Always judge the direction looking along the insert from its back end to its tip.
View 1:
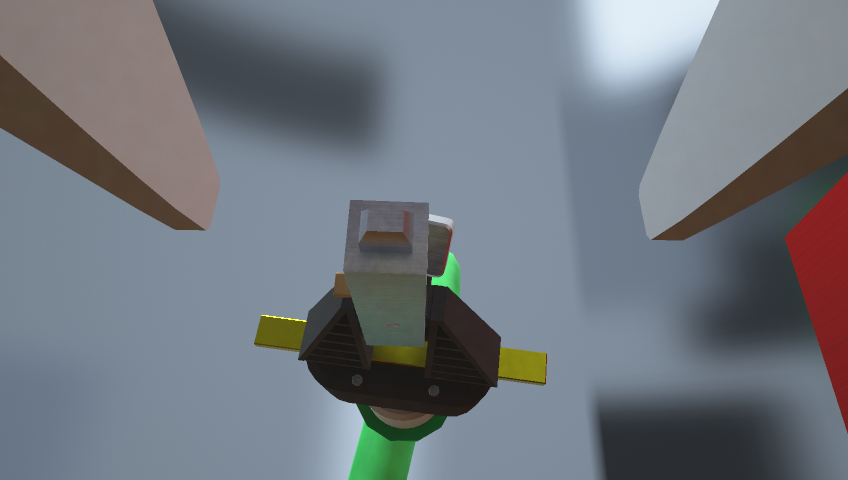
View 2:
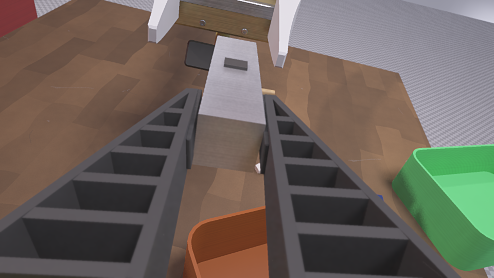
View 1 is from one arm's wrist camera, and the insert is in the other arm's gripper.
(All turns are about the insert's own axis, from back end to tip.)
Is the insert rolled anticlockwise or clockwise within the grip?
clockwise
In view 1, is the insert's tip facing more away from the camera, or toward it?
toward
